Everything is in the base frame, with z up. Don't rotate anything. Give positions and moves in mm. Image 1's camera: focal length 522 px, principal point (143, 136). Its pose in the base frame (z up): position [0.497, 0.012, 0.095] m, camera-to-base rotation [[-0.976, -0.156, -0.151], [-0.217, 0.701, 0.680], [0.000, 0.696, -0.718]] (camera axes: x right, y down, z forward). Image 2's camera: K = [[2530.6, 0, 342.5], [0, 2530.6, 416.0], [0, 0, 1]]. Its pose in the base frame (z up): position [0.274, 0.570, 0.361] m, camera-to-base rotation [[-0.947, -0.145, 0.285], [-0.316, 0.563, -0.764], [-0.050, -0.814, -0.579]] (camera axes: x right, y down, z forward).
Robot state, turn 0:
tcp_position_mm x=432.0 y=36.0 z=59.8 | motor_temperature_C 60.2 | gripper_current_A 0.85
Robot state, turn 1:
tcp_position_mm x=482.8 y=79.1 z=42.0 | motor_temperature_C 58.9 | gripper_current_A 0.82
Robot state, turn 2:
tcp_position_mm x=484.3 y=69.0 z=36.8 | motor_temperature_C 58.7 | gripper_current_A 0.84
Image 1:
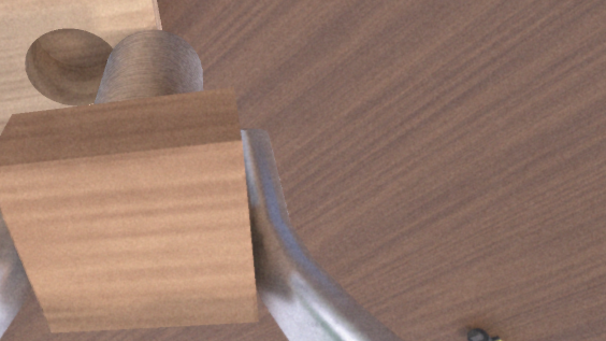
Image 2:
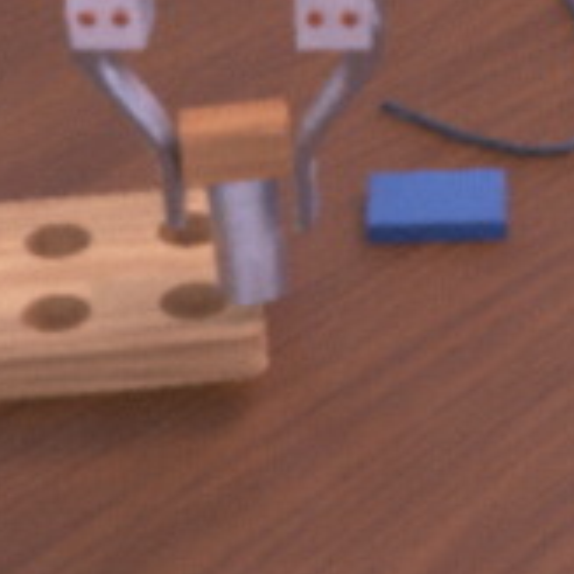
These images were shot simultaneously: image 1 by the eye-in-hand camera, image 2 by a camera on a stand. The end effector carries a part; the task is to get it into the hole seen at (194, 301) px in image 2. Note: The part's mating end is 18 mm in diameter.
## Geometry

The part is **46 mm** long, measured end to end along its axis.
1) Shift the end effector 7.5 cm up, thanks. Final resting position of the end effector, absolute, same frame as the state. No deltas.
x=484.3 y=69.0 z=111.8

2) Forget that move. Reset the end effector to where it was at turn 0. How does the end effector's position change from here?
x=-52.3 y=-33.0 z=23.0
